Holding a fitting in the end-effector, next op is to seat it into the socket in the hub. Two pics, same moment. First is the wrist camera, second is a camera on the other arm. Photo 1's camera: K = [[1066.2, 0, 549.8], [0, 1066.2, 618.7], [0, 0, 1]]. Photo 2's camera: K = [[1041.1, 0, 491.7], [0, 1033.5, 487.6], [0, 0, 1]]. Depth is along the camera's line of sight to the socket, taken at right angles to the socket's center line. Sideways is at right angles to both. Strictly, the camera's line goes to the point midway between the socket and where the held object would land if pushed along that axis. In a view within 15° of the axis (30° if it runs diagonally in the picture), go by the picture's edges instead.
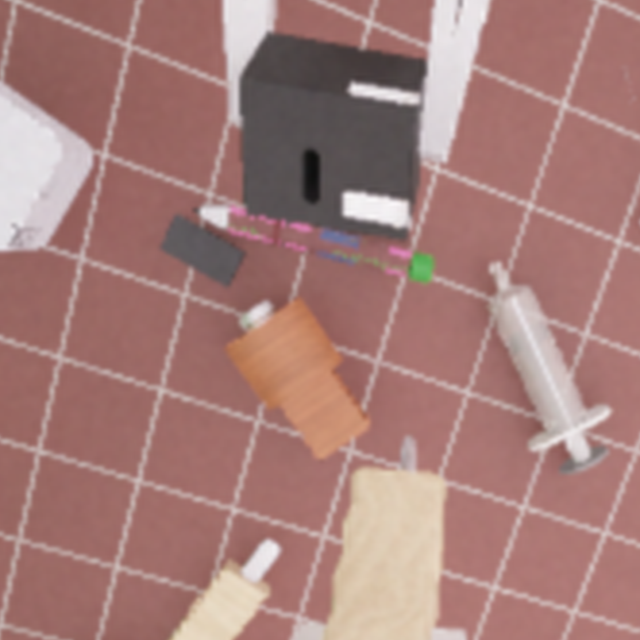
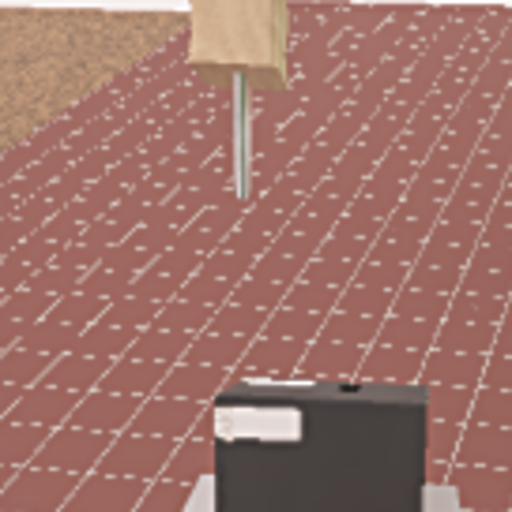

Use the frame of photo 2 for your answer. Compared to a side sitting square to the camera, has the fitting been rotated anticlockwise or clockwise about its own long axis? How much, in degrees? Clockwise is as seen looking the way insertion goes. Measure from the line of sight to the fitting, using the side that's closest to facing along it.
Unclear from this view: somewhere between 38 degrees clockwise and 3 degrees clockwise. A closer look or another angle would help.

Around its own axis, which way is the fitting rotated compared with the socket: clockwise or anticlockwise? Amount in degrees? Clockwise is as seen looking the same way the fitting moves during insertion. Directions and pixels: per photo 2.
anticlockwise, 4 degrees

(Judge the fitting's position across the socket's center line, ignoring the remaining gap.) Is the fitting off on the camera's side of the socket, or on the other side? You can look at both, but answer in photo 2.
the other side

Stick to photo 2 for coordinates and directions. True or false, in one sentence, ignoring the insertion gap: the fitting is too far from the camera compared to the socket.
True, it is too far from the camera.

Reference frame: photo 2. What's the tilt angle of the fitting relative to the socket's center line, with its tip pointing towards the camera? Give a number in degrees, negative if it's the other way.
1
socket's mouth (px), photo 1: (311, 176)
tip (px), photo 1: (409, 449)
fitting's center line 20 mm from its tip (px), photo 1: (397, 532)
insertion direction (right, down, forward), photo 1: [0.01, -0.71, 0.70]
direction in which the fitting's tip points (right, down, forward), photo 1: [-0.01, -0.73, 0.69]
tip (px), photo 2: (242, 198)
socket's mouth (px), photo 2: (349, 388)
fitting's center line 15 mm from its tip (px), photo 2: (241, 99)
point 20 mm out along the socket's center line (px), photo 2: (353, 239)
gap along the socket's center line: 26.1 mm
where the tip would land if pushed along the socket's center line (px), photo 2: (241, 362)
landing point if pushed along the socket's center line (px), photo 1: (424, 361)

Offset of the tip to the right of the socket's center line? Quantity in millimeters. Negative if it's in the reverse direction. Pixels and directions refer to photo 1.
25.3
